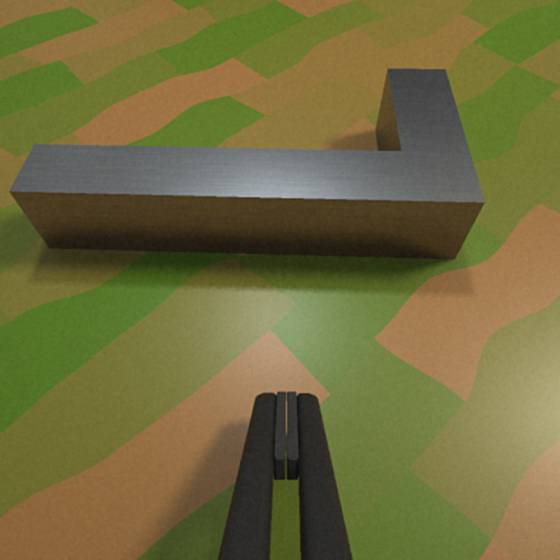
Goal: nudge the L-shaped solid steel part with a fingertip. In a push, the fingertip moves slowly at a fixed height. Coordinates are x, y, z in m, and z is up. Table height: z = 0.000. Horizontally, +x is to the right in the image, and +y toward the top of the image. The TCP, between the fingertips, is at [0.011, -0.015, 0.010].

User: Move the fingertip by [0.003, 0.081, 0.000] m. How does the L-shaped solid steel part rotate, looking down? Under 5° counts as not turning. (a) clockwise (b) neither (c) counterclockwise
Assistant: b

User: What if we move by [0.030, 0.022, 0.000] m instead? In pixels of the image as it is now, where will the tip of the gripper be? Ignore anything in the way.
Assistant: [391, 325]

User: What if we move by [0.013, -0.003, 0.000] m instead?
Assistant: [337, 411]

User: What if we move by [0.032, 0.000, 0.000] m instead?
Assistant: [412, 400]
